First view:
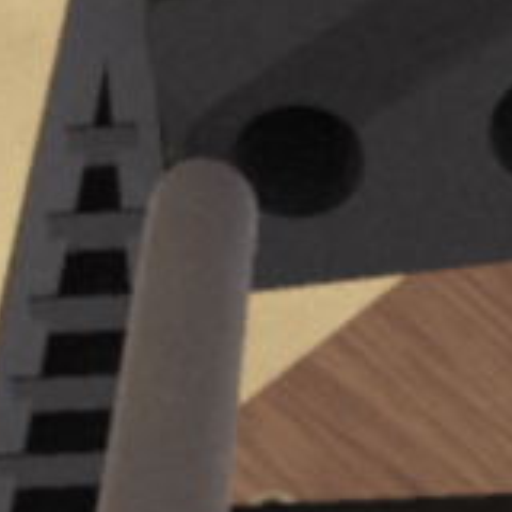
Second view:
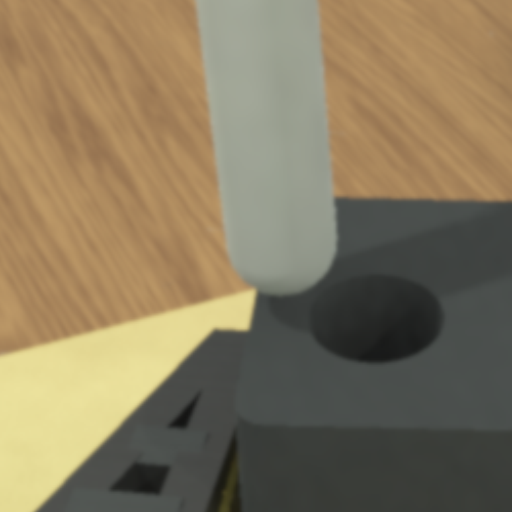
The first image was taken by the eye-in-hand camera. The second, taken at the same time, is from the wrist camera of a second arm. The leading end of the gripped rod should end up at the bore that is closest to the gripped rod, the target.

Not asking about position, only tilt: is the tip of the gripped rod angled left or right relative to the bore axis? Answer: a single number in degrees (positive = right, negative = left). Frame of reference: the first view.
3

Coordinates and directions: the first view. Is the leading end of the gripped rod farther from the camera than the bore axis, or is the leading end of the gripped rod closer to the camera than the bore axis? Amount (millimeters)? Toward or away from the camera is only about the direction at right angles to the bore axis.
0 mm

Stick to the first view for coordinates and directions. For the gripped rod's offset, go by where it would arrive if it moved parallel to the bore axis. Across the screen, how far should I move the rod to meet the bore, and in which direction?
6 mm to the right

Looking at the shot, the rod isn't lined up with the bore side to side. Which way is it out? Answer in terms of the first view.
Left
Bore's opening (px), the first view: [296, 162]
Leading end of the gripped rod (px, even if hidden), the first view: [206, 184]
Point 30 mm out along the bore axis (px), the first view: [302, 428]
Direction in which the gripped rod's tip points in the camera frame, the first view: [0.13, -0.54, 0.83]
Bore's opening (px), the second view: [376, 317]
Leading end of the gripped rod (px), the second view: [286, 283]
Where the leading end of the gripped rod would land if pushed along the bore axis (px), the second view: [287, 309]
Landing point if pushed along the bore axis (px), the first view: [206, 166]
